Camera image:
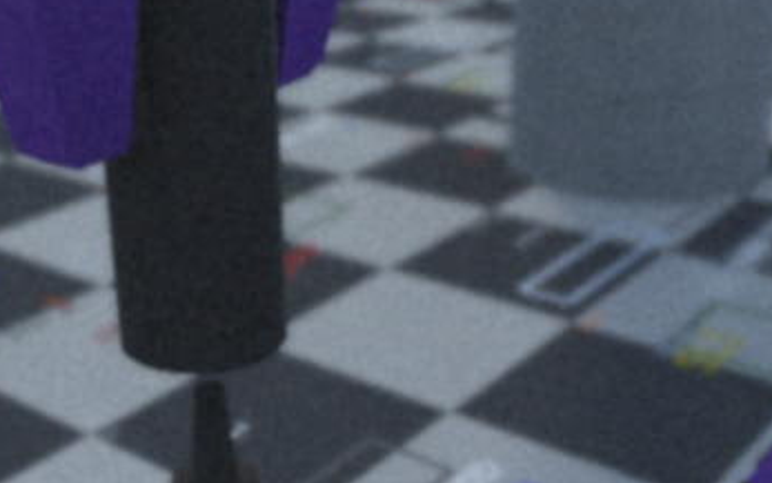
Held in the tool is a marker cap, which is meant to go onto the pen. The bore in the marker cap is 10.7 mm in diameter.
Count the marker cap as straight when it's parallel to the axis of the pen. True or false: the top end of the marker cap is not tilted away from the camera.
False
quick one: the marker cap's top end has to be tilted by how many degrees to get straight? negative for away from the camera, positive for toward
+2.7°
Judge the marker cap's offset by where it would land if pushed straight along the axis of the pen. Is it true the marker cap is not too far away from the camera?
Yes
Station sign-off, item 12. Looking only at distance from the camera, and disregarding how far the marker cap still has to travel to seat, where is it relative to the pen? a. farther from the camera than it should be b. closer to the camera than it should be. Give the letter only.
b
